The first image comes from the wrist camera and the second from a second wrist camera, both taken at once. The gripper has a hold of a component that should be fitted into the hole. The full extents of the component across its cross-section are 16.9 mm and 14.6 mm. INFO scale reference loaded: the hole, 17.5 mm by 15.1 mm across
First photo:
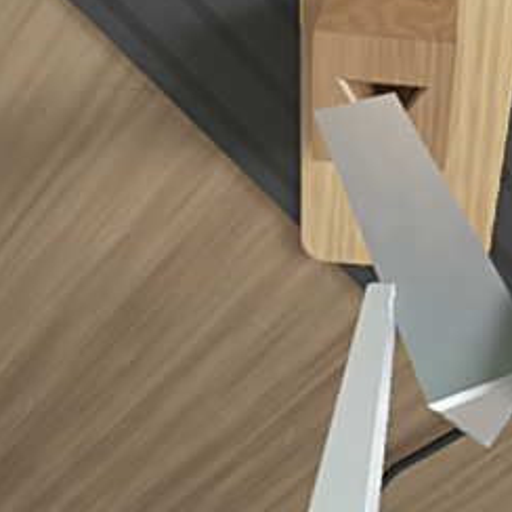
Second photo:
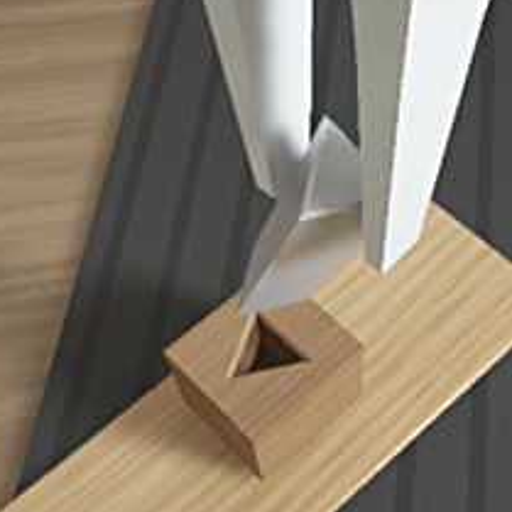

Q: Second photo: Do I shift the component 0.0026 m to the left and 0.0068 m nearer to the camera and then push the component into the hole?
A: Not yet. Swing the component's tail end 12° to the left and 20° further from the camera, pivoting on its tip. Twist it 5° clockwise, as seen from its tail end. Then make that move, and push it straight in.
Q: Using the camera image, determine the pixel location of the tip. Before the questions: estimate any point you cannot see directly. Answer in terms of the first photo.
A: (355, 119)
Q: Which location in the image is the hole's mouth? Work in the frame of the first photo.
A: (381, 104)
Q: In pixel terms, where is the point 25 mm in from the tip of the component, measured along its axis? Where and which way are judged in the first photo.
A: (392, 199)
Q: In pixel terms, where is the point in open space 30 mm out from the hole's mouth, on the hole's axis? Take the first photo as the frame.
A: (365, 191)
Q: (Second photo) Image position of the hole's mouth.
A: (263, 348)
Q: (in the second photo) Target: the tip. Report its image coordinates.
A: (265, 287)
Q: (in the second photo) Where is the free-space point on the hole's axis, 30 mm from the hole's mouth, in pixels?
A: (251, 277)
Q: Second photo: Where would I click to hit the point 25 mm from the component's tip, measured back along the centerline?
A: (288, 255)
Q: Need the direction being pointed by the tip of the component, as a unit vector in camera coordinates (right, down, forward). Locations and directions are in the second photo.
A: [-0.24, 0.14, 0.96]
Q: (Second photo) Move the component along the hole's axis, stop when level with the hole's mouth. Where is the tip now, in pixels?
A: (270, 321)
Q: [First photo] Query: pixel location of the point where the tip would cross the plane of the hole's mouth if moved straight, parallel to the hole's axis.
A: (364, 81)
